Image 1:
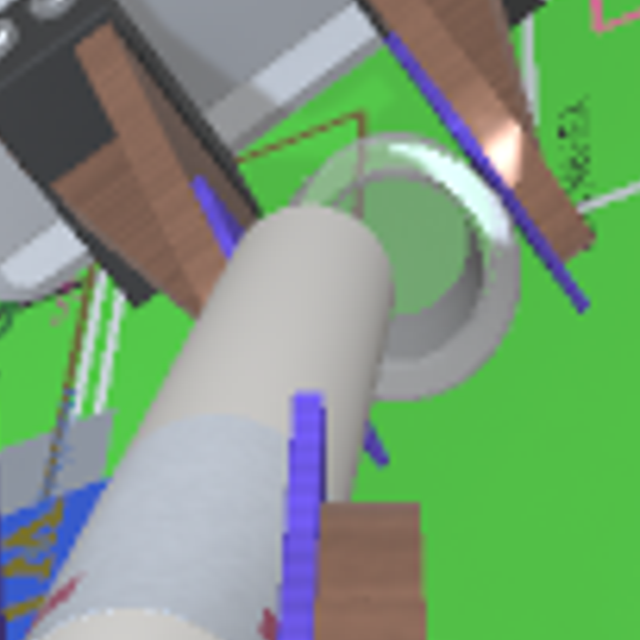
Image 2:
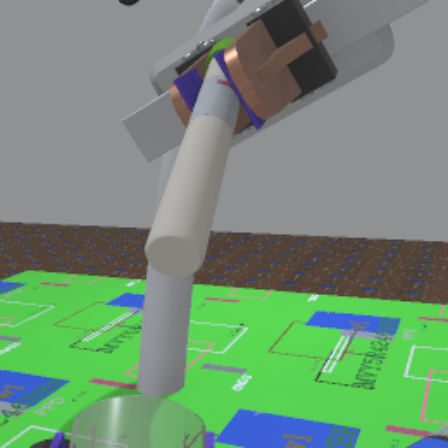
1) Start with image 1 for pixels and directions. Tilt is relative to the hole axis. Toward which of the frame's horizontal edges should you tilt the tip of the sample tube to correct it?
Toward the bottom edge
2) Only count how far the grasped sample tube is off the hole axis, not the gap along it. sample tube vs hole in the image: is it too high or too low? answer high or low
high
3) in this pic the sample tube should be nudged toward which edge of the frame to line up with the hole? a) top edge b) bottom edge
b
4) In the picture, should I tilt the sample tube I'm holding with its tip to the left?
Yes
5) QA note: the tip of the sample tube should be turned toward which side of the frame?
Left
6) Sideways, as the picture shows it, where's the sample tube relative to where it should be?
Too far left
